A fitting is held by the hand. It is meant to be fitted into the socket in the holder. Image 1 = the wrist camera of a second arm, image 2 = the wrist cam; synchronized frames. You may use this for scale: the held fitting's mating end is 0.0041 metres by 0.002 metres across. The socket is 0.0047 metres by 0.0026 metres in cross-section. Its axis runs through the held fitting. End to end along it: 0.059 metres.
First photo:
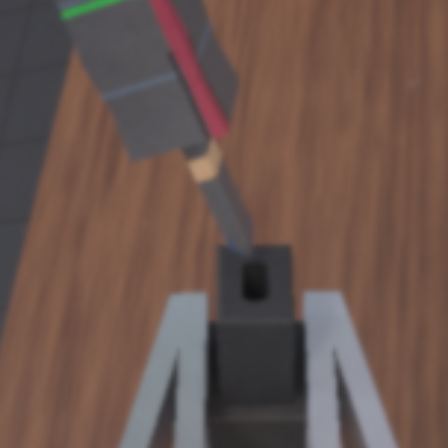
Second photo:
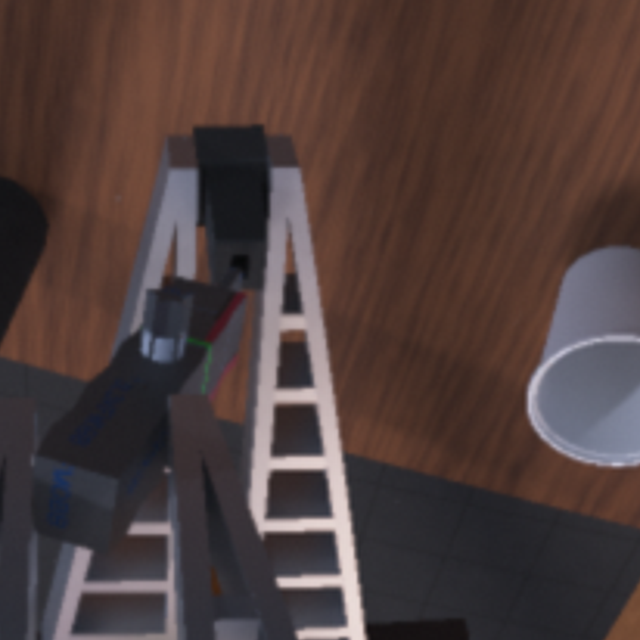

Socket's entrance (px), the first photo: (255,281)
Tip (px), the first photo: (247,248)
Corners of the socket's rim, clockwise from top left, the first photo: (241,261), (268,261), (269,301), (241,301)
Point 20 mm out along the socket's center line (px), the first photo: (252,138)
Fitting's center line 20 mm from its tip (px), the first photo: (161,66)
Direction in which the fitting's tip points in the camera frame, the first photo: [0.38, 0.82, 0.44]
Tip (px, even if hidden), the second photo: (237,277)
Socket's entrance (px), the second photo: (240,267)
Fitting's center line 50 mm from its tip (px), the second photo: (104,460)
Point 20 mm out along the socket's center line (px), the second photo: (253,375)
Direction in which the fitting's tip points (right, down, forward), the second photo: [0.36, -0.34, 0.87]
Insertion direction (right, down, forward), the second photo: [0.00, -0.65, 0.76]
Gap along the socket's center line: 3 mm
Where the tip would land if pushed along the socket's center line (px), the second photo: (235,259)
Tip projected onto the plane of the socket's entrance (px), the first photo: (247,269)
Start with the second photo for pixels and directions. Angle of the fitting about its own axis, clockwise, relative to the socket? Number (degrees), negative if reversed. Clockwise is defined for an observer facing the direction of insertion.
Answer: 4
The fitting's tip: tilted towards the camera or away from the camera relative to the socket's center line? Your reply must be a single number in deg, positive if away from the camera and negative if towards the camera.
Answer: 22
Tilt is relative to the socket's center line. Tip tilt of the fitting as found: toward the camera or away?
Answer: As found, the tip is tilted 22° away from the camera.
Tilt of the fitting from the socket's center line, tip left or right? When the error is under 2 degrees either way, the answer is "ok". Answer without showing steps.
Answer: Right
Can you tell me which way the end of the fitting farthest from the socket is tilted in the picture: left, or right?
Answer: Left
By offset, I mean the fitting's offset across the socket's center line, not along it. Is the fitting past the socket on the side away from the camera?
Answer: No
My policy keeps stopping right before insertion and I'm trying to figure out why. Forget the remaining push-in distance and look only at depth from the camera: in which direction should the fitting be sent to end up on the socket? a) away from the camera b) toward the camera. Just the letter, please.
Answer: a
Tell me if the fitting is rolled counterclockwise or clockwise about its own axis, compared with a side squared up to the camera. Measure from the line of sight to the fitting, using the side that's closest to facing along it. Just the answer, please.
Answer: Counterclockwise
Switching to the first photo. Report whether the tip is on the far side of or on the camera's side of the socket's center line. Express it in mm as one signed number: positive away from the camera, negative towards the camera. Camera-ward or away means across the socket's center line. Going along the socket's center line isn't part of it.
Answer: 1
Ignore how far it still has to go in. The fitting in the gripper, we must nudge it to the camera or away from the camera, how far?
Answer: To the camera, 1 mm.
